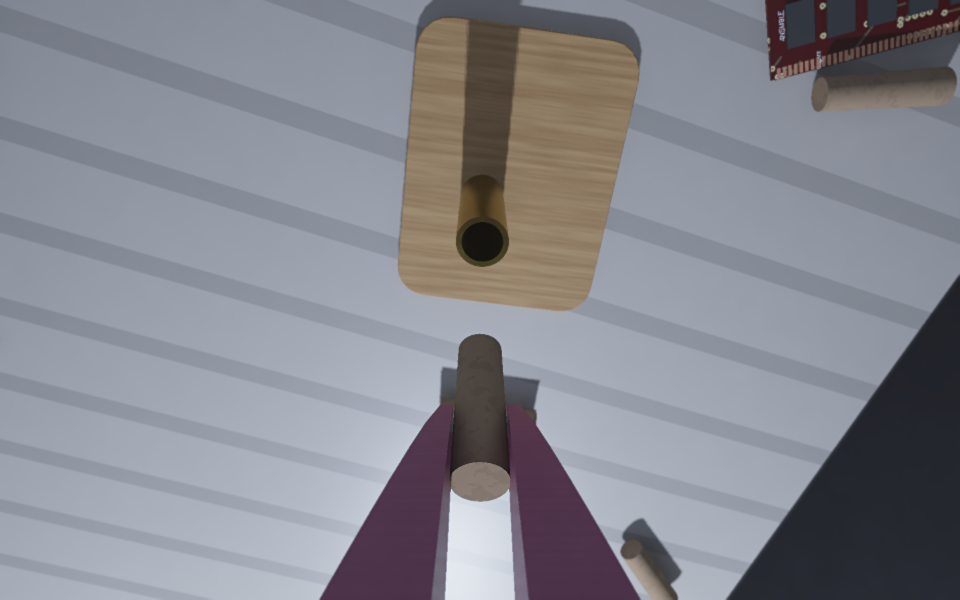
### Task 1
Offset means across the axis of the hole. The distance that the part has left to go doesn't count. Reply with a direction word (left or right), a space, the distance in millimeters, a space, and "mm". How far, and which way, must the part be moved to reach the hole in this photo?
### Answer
right 1 mm
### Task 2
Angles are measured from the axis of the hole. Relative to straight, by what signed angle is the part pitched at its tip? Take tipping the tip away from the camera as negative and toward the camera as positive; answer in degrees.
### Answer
+10°
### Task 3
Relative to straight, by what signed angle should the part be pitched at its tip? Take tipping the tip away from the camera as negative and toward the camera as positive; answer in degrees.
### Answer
-10°
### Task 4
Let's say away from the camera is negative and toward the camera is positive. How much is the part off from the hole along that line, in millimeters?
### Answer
-18 mm
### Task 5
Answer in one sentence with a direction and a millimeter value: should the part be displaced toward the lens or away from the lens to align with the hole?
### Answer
It should be displaced 18 mm toward the lens.
